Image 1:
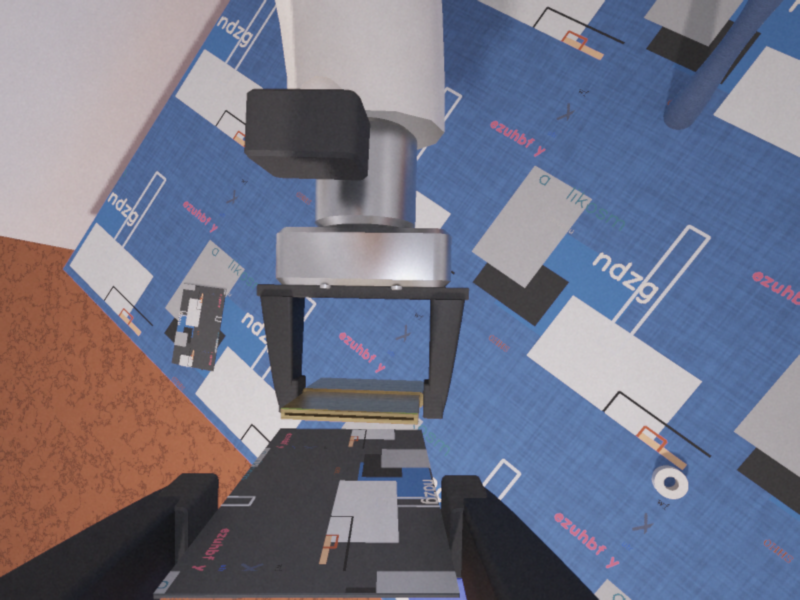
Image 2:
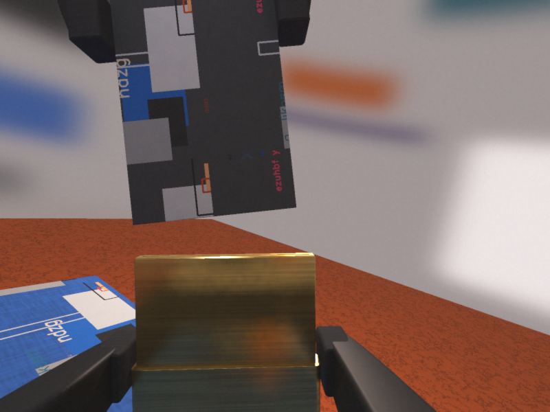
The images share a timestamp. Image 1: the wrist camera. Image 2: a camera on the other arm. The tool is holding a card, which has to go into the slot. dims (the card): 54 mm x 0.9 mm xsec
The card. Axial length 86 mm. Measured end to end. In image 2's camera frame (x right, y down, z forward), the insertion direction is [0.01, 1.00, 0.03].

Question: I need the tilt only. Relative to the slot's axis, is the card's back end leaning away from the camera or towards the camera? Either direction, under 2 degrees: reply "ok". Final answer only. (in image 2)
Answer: away
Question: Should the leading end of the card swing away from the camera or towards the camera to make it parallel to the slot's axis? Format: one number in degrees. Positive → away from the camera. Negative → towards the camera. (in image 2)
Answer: 3
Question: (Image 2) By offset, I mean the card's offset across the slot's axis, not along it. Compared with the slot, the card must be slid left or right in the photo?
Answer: Right
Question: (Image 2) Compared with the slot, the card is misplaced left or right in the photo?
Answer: Left
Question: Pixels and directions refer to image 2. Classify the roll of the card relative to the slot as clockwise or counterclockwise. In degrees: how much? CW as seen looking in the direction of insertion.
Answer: 0 degrees
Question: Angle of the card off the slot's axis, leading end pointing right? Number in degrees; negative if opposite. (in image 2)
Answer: 5
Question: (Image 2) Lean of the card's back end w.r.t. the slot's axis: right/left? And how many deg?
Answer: 5 degrees left
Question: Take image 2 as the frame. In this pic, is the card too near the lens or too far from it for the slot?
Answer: Too far
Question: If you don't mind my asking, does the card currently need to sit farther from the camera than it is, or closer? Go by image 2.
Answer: closer
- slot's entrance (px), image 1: (348, 416)
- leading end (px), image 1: (351, 429)
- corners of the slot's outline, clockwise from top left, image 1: (286, 412), (411, 417), (411, 420), (286, 415)
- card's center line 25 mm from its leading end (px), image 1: (344, 456)
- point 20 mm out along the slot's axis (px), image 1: (337, 430)
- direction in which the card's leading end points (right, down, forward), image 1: [-0.03, -0.03, 1.00]
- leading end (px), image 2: (215, 216)
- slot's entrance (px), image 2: (226, 255)
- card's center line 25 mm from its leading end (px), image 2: (207, 141)
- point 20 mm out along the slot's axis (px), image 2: (225, 194)
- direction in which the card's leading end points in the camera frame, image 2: [0.11, 0.99, -0.01]
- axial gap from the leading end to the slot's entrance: 12.8 mm
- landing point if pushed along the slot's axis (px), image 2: (216, 254)
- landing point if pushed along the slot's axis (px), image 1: (357, 420)
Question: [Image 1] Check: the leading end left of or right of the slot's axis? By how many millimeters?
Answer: 3.6 mm right
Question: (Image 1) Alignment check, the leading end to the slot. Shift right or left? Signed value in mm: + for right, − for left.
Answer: -3.6
